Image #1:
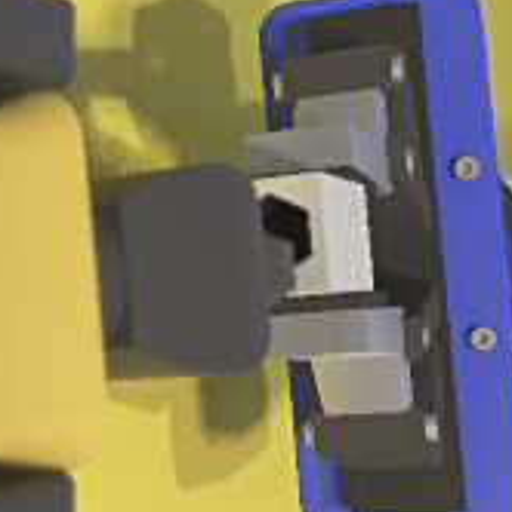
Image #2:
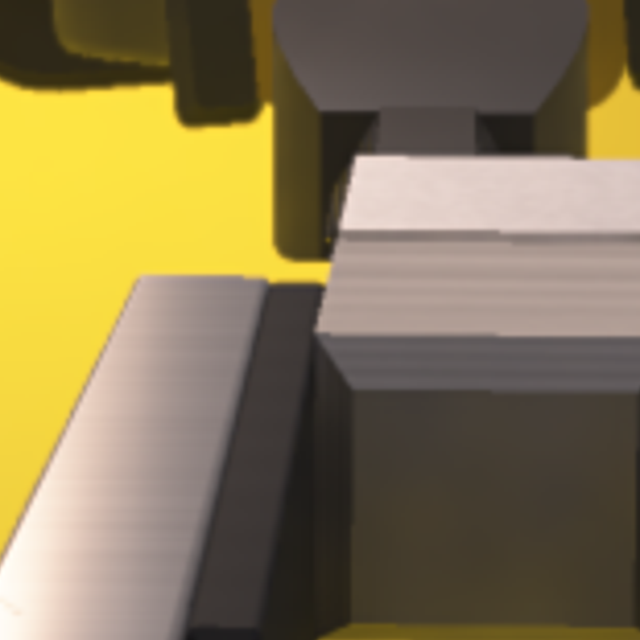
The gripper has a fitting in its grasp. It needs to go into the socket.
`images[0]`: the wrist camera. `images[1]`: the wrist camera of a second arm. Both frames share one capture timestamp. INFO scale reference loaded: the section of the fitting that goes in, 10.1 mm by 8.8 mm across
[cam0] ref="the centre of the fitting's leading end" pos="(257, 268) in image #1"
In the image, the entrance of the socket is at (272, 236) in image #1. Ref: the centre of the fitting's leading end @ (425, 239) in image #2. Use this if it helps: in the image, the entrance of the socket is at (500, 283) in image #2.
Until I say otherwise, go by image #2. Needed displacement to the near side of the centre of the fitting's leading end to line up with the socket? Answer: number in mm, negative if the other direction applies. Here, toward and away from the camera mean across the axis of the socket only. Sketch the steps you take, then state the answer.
Image #2: tip at (425, 239), socket at (500, 283)
Image #1: tip at (257, 268), socket at (272, 236)
Let g be the gap along the axis, d the offset away from image #2's camera, and s the offset to the right in image #2
s ≈ -3.8 mm
In image #2 it looks 2.1 mm out along the axis: 0.34 g - 0.94 d - 0.04 s = 2.1
In image #1 it looks 1.1 mm out along the axis: 0.29 g + 0.92 d + 0.27 s = 1.1
Solving: g = 6.5 mm, d = 0.3 mm
Answer: 0.3

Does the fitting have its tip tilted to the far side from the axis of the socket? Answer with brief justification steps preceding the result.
Tip at (425, 239)
50 mm back along its center line: (434, 29)
If it were straight, that would be at (454, 4)
The difference has a component of 26.3 px to the far side
At about 13.68 px/mm, that's 26.3 / 13.68 = 1.9 mm
Its rear end leans asin(1.9 / 50) = 2° that way, so its tip points to the near side
Answer: no

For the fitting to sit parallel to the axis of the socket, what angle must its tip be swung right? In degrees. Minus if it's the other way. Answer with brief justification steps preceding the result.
Tip at (425, 239)
50 mm back along its center line: (434, 29)
If it were straight, that would be at (454, 4)
The difference has a component of 18.3 px left
At about 14.04 px/mm, that's 18.3 / 14.04 = 1.3 mm
Its rear end leans asin(1.3 / 50) = 1° that way, so its tip points right
Answer: -1

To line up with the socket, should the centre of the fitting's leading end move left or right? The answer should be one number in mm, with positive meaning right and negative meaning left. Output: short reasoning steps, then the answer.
Tip at (425, 239), socket at (500, 283)
Gap along the axis ≈ 6.4 mm
Pushed straight in, it lands at (419, 284)
Its miss has a component of 80.6 px left
Scale that way ≈ 20.97 px/mm
Offset = 80.6 / 20.97 = 3.8 mm
Answer: 3.8
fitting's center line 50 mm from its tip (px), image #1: (30, 282)
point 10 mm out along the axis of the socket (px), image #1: (245, 233)
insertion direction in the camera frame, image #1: [0.44, 0.00, 0.90]
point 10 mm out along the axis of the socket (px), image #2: (502, 215)
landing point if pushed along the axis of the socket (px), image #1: (274, 269)

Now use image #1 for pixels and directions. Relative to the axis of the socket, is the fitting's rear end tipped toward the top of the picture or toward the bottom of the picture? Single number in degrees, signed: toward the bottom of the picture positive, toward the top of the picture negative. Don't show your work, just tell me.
2

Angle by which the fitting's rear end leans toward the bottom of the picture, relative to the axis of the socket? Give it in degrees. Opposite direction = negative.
2
